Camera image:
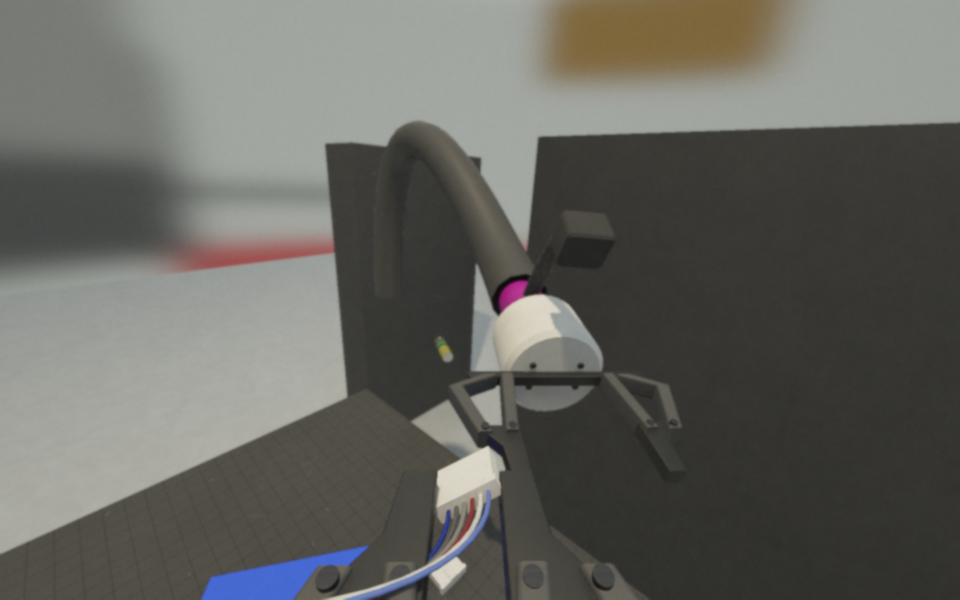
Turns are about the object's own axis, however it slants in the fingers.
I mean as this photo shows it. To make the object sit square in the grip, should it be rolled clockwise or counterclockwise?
Clockwise
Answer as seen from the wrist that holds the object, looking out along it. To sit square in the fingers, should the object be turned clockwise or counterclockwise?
Clockwise
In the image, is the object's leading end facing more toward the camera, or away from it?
Away
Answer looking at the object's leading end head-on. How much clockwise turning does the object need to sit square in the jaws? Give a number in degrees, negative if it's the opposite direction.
-28.4
